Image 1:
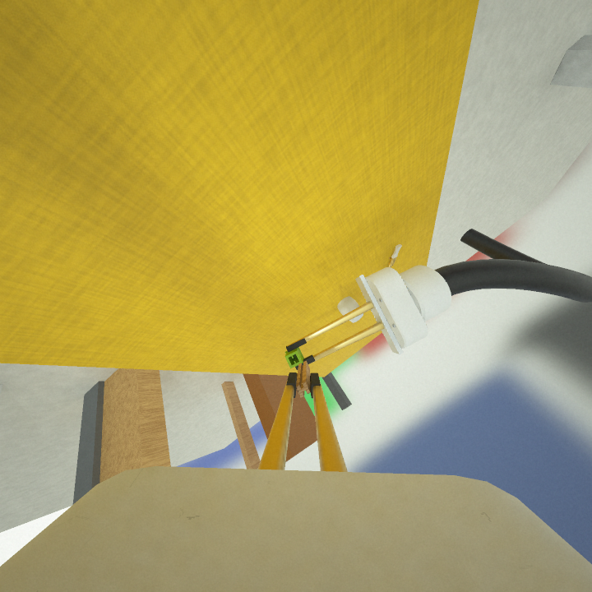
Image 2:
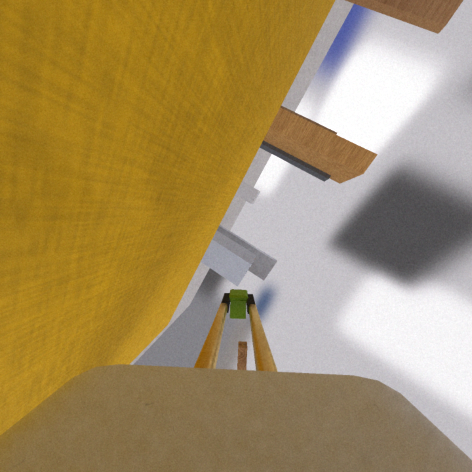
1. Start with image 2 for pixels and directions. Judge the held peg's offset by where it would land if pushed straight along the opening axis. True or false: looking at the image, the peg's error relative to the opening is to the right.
True

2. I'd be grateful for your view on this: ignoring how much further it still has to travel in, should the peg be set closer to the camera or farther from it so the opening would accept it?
farther

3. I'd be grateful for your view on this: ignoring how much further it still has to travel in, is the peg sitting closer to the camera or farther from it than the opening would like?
closer

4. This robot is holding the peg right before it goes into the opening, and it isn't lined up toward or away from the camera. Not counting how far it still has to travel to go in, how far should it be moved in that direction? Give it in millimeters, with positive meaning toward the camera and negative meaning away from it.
-11 mm
